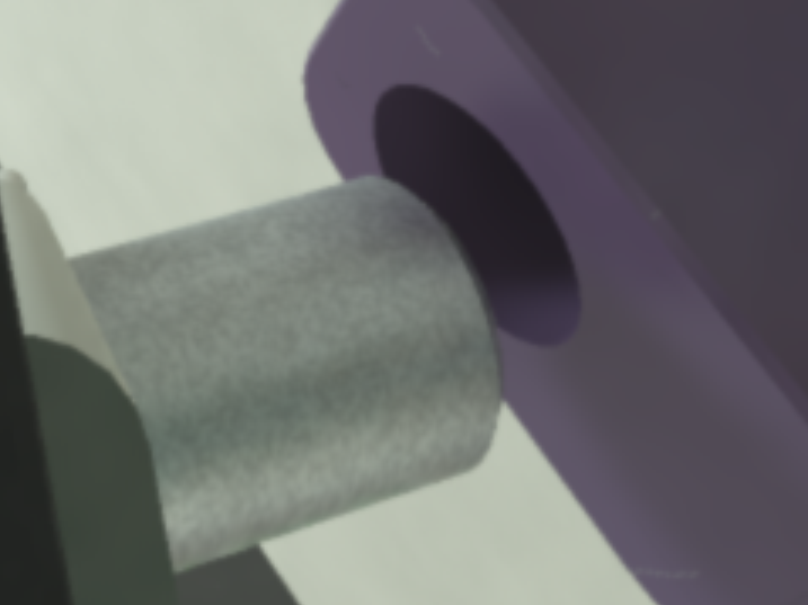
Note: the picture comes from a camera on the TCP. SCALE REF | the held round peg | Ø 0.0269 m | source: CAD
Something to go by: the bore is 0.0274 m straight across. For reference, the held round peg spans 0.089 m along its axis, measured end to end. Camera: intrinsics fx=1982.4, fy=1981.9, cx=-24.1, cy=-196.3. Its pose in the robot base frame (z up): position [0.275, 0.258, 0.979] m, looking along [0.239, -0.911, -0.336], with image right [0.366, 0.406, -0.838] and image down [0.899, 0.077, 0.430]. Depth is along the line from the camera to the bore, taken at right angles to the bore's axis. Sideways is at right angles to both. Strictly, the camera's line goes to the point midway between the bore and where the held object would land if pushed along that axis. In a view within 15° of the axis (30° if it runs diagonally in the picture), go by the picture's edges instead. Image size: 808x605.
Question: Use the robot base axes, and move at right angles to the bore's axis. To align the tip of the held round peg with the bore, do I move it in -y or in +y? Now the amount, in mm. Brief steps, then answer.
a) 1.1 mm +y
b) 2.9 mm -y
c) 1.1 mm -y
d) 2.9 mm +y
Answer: Move down in the image ≈ -5.2 mm, along [0.83, 0.56, 0.00]
Move away from the camera ≈ 0.0 mm, along [0.56, -0.83, 0.00]
y: -5.2 × 0.56 + 0.0 × -0.83 = -2.9 mm
Answer: b
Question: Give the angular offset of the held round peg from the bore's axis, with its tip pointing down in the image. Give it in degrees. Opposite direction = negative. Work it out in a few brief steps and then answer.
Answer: Tip at [425, 318]
20 mm back along its center line: [231, 377]
If it were straight, that would be at [250, 436]
The difference has a component of 59.8 px up in the image
At about 12.1 px/mm, that's 59.8 / 12.1 = 4.9 mm
Its rear end leans asin(4.9 / 20) = 14° that way, so its tip points down in the image
Answer: 14
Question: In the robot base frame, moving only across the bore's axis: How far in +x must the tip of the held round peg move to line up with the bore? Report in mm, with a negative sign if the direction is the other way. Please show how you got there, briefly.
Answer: Move down in the image ≈ -5.2 mm, along [0.83, 0.56, 0.00]
Move away from the camera ≈ 0.0 mm, along [0.56, -0.83, 0.00]
x: -5.2 × 0.83 + 0.0 × 0.56 = -4.3 mm
Answer: -4.3
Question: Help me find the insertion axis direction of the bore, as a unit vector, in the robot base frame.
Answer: [0.00, 0.00, -1.00]
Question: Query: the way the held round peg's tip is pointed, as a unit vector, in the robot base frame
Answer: [0.27, 0.04, -0.96]
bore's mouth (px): [471, 214]
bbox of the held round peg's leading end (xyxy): [355, 192, 503, 444]
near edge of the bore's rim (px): [527, 174]
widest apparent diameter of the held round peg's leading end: 265 px
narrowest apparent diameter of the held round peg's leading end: 124 px
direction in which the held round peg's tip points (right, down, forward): [0.92, -0.17, 0.35]
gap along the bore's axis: 9.8 mm
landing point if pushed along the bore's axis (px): [505, 263]
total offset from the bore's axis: 5.2 mm
